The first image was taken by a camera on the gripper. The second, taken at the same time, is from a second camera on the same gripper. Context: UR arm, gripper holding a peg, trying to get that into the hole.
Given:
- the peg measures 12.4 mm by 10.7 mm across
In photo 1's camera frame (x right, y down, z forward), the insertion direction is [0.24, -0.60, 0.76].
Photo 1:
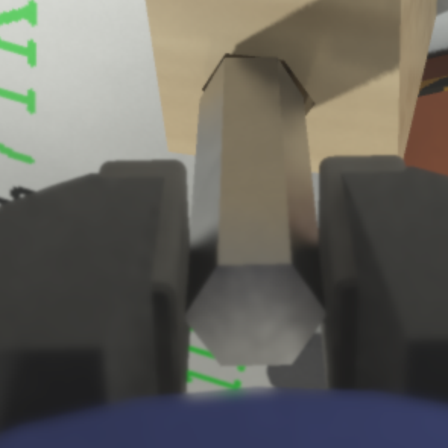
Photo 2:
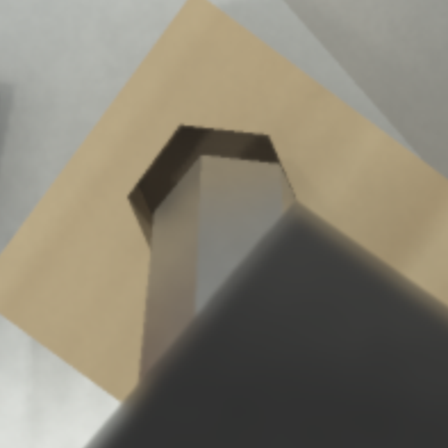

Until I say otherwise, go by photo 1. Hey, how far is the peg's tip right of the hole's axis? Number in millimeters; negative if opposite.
-0.6
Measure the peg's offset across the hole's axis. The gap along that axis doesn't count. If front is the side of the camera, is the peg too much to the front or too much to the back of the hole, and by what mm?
Too much to the front, 1.5 mm.
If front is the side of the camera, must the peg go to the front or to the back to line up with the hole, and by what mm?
To the back, 1.5 mm.
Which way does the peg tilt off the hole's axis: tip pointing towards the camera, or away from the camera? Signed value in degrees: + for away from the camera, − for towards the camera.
19
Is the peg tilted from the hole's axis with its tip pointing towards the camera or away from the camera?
away
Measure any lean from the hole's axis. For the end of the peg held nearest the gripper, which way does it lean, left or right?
right
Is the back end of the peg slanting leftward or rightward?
It slants rightward.
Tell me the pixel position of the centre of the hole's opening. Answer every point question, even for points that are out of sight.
[257, 96]
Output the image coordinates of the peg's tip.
[251, 98]
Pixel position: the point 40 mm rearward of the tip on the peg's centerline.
[255, 310]
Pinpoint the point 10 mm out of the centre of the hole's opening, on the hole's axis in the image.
[235, 152]
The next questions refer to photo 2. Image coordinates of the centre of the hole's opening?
[215, 206]
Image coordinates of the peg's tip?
[231, 220]
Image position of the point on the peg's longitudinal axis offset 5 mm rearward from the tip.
[232, 250]
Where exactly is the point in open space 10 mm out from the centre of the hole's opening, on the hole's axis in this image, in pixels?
[211, 218]
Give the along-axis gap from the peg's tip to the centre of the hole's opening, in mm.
2.3 mm
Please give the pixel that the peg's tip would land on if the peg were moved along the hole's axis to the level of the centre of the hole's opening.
[232, 218]
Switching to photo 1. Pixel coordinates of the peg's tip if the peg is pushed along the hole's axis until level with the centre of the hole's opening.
[256, 86]
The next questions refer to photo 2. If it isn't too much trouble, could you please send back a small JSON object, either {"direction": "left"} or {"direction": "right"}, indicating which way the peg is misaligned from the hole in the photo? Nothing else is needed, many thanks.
{"direction": "right"}
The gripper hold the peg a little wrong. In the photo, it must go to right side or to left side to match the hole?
Left side
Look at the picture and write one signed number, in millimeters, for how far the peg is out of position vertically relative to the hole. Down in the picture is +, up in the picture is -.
+0.9 mm
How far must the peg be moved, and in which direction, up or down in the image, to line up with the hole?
0.9 mm up
